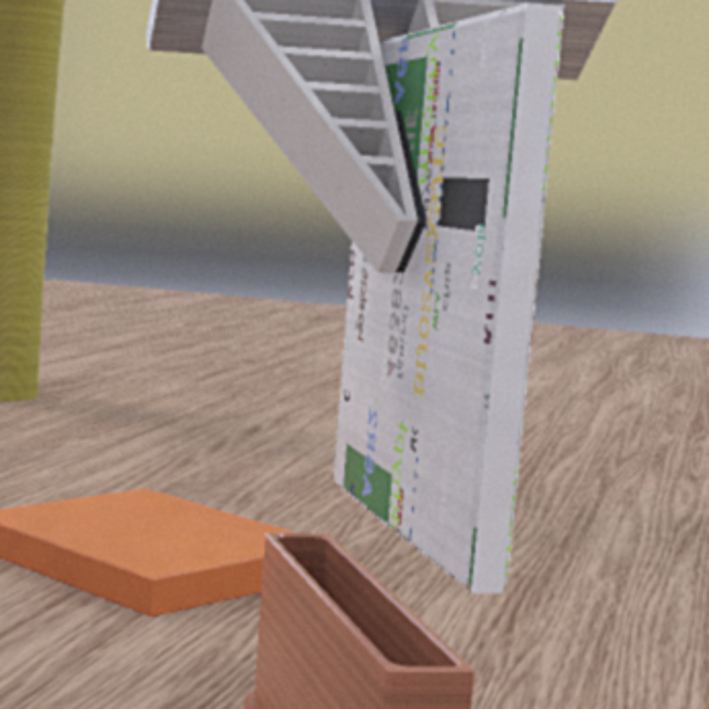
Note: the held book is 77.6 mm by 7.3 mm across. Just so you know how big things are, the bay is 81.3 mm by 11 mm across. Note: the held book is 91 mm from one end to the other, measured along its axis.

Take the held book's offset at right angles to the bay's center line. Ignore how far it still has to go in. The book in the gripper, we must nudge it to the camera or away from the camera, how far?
To the camera, 4.8 mm.

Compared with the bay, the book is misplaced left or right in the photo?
Right

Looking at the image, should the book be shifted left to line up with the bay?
Yes

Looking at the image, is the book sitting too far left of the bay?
No
